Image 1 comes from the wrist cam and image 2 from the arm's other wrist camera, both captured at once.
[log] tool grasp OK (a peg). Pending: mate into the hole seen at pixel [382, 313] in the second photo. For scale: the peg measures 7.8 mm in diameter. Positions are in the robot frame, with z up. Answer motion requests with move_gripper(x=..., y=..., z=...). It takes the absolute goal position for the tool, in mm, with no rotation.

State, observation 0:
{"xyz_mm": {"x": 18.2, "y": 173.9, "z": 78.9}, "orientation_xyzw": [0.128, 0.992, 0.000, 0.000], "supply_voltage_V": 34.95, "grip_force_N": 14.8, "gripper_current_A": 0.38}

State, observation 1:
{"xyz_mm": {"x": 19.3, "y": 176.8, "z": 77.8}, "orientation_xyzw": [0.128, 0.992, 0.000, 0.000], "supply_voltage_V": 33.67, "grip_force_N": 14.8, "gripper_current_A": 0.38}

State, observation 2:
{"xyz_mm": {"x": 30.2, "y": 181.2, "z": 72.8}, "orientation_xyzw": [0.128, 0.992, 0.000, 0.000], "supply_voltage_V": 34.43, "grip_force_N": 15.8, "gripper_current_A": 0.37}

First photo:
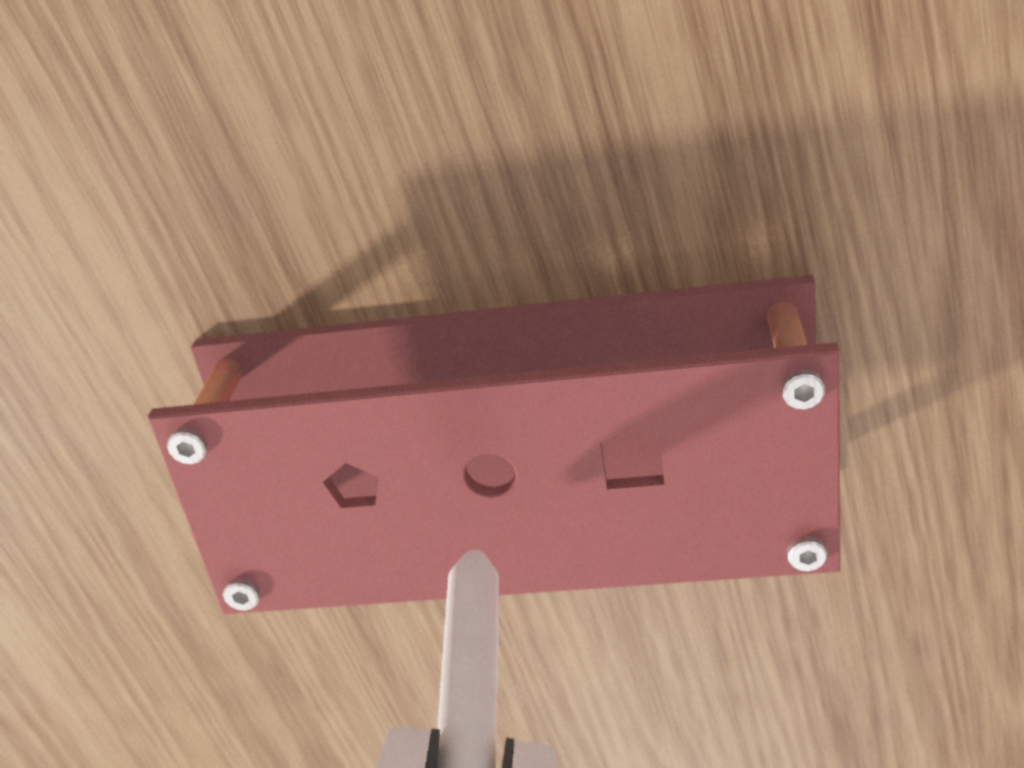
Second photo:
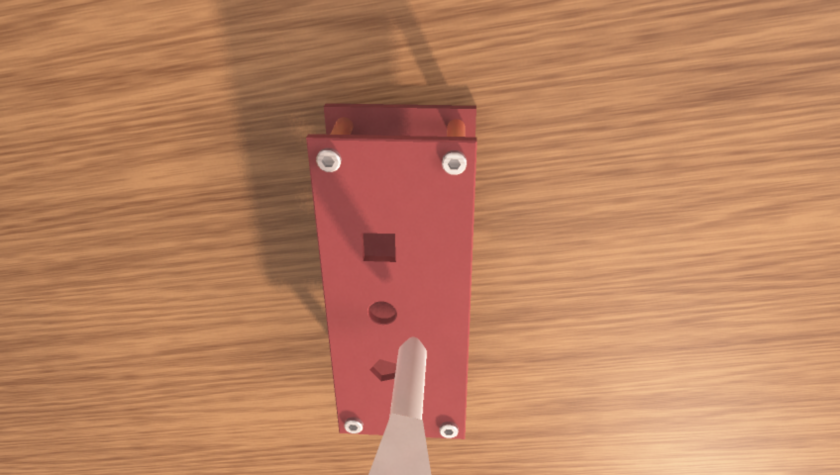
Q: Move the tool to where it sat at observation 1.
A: move_gripper(x=19.3, y=176.8, z=77.8)
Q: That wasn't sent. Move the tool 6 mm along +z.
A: move_gripper(x=30.2, y=181.2, z=78.8)
